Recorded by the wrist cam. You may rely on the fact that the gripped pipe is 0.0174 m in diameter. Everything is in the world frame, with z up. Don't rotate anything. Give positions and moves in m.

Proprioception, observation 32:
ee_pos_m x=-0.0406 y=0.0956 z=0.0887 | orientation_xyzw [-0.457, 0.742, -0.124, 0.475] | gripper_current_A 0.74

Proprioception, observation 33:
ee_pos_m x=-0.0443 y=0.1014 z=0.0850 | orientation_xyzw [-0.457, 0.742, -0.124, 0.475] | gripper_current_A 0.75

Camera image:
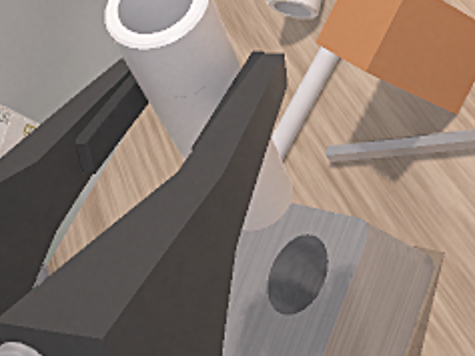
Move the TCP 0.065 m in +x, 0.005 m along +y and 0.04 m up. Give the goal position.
x=0.0207 y=0.1064 z=0.1250
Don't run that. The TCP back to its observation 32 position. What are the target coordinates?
x=-0.0406 y=0.0956 z=0.0887
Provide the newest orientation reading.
[-0.457, 0.742, -0.124, 0.475]
